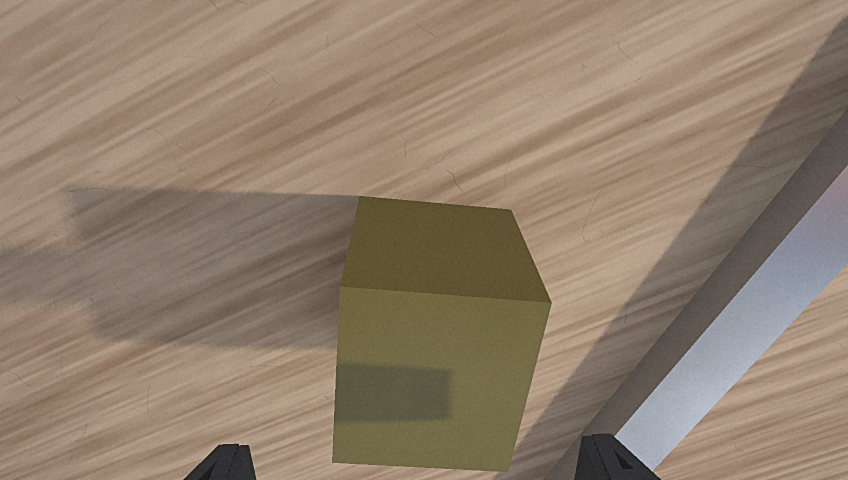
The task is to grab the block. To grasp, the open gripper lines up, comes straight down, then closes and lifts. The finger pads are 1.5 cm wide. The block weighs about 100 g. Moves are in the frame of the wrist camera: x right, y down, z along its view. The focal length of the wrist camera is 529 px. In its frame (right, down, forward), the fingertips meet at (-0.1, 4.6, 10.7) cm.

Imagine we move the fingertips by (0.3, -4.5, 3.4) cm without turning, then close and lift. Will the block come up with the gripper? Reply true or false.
true

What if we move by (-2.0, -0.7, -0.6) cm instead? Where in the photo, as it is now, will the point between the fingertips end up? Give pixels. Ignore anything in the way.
(313, 442)
